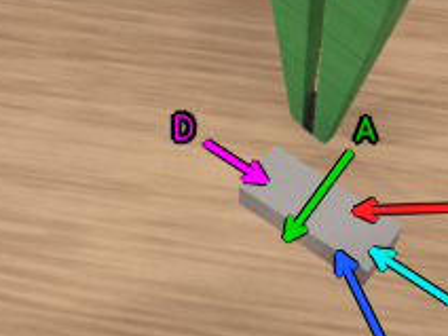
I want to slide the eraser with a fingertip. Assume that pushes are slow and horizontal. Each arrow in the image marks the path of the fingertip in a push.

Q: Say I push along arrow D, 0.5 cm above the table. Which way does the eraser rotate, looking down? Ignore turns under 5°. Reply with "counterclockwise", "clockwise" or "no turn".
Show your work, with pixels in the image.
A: The push goes from (207, 143) to (263, 180).
In the image, it goes mostly right.
The center of mass is at (318, 214).
The push's line passes through the center of mass.
Pushing right, through the center of mass, slides it with almost no turn.
Answer: no turn
